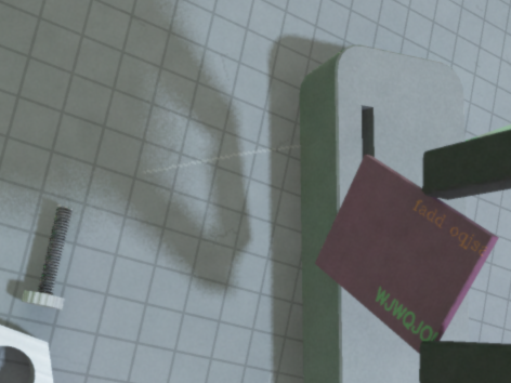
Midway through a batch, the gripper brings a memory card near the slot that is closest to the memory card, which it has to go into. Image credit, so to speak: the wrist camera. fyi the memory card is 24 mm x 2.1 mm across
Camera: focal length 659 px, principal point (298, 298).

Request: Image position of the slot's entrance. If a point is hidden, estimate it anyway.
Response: (368, 164)
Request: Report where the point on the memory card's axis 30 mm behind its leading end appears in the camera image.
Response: (451, 293)
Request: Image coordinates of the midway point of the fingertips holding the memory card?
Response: (434, 269)
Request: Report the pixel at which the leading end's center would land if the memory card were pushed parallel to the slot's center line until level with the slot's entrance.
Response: (324, 215)
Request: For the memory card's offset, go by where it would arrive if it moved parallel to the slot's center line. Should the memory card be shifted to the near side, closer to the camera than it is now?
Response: No
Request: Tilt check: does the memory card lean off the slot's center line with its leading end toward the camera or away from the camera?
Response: toward
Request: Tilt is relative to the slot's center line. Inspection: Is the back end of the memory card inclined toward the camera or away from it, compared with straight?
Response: The back end is inclined 2° away from the camera.
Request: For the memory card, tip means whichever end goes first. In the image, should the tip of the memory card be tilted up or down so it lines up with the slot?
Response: down
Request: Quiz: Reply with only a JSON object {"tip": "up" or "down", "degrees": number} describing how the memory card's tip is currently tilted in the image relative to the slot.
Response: {"tip": "up", "degrees": 38}
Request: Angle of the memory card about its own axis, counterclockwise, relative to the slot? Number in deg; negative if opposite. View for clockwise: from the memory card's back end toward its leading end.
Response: -5
